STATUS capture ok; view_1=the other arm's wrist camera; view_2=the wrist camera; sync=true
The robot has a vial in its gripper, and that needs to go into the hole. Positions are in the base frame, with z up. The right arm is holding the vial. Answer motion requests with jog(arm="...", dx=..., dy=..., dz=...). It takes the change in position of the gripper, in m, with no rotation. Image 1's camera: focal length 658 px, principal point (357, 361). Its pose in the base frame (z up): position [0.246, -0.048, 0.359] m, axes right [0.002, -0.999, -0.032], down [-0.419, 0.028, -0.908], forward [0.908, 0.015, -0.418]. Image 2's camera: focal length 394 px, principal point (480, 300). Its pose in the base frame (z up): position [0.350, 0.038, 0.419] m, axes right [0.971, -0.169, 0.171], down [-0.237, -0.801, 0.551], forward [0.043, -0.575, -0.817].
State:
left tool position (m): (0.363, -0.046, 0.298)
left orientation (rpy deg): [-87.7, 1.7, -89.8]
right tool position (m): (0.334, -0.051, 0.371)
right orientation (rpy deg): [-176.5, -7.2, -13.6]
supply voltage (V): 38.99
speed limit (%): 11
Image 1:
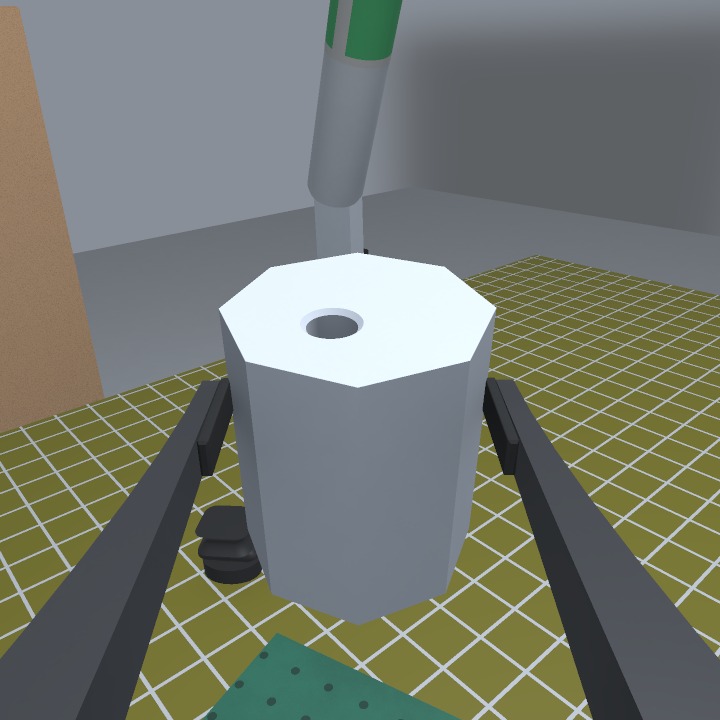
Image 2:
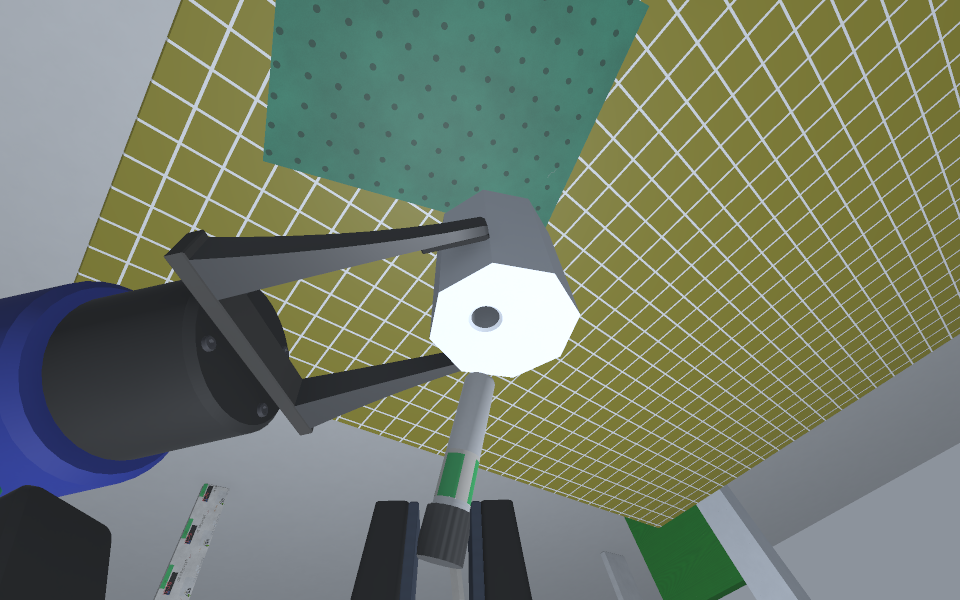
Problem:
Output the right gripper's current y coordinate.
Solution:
-0.051 m

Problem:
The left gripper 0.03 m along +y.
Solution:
jog(arm="left", dx=0.000, dy=0.030, dz=0.000)

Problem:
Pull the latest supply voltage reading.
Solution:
38.99 V

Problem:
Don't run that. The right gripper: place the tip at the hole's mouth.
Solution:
jog(arm="right", dx=0.006, dy=0.002, dz=-0.024)
